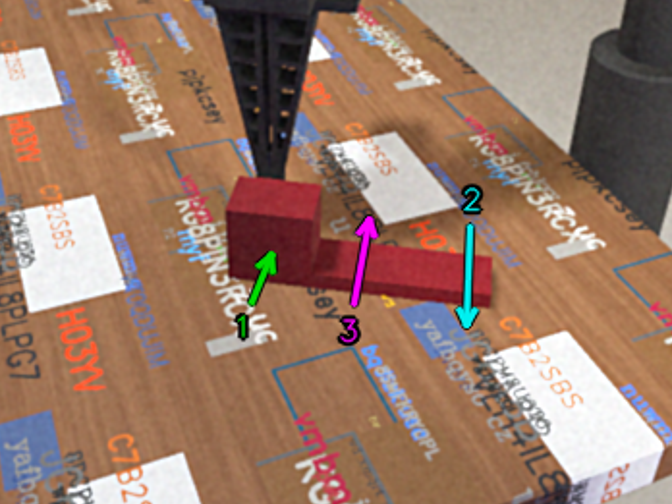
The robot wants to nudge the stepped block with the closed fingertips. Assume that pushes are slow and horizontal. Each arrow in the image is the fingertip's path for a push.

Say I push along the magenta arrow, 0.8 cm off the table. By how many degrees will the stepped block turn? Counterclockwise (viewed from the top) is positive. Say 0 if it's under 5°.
53
